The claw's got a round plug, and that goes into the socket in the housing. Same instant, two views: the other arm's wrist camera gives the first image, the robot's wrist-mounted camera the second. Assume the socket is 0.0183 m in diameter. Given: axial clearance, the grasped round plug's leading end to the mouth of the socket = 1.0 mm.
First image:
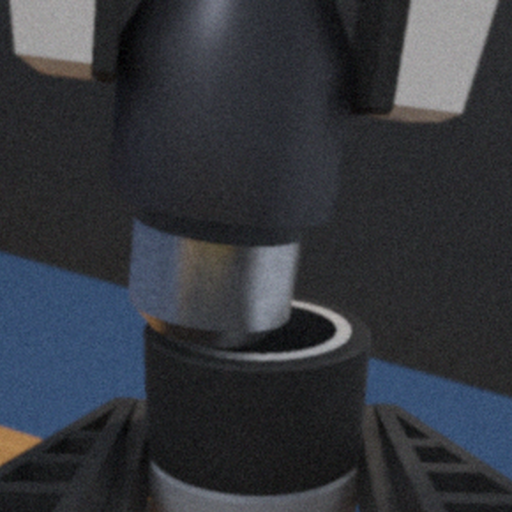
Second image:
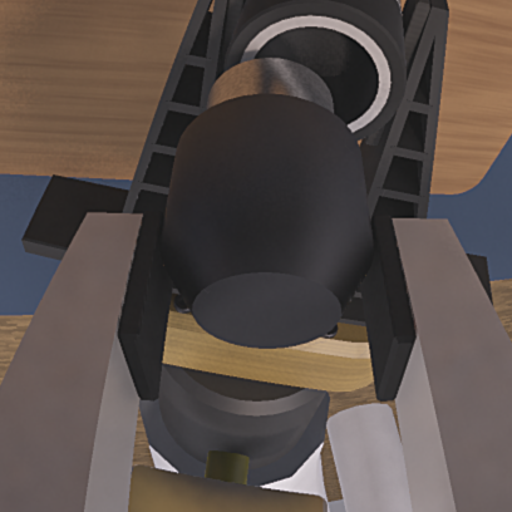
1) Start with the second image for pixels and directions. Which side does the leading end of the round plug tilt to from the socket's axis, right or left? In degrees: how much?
left, 6.5 deg
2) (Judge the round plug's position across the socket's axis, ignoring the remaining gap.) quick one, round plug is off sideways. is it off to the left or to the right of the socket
to the left
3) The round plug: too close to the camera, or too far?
Too far
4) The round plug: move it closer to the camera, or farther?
Closer
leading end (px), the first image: [206, 327]
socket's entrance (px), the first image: [257, 326]
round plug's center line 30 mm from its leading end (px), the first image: [242, 30]
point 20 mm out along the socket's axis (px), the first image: [261, 143]
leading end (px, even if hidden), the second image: [270, 98]
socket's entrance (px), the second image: [314, 81]
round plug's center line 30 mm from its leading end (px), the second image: [266, 273]
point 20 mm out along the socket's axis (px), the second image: [300, 184]
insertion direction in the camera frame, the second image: [0.04, -0.72, 0.69]
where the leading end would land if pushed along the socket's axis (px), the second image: [271, 94]
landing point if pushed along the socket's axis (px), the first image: [206, 336]
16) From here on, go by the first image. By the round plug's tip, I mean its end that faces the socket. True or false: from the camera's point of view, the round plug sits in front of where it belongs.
True
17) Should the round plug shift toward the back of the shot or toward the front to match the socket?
Toward the back
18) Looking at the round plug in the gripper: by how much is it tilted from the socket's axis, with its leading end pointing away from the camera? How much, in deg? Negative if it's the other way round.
-0.9
